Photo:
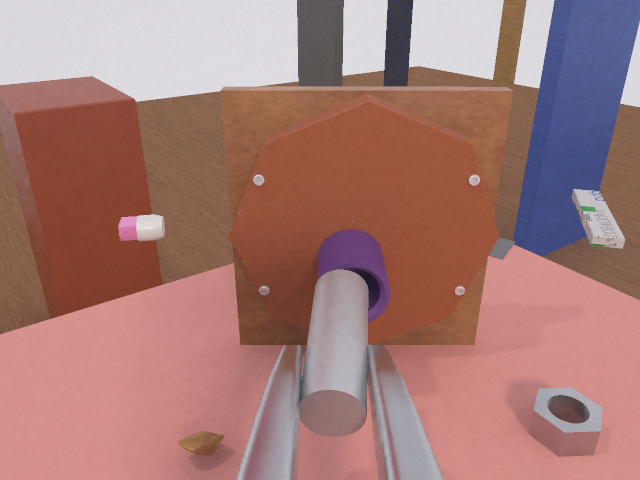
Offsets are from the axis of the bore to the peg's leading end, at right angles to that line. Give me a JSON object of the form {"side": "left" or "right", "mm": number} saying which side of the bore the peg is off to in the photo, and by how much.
{"side": "left", "mm": 4.6}

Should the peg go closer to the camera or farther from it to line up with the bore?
Farther

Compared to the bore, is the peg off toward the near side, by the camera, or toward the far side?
Toward the near side, 8.3 mm.

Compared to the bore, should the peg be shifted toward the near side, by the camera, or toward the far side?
Toward the far side, 8.3 mm.

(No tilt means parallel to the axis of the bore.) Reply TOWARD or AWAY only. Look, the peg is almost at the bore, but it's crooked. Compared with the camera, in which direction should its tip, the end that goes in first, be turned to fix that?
AWAY

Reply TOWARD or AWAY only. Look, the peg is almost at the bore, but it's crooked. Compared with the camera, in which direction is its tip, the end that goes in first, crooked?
TOWARD

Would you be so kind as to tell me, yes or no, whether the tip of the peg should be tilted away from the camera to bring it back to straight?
Yes

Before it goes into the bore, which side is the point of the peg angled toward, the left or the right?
It's angled toward the right.

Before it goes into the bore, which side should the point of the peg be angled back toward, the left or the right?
It should be angled back toward the left.

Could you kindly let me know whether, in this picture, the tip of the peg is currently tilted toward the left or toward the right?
The tip is tilted toward the right.
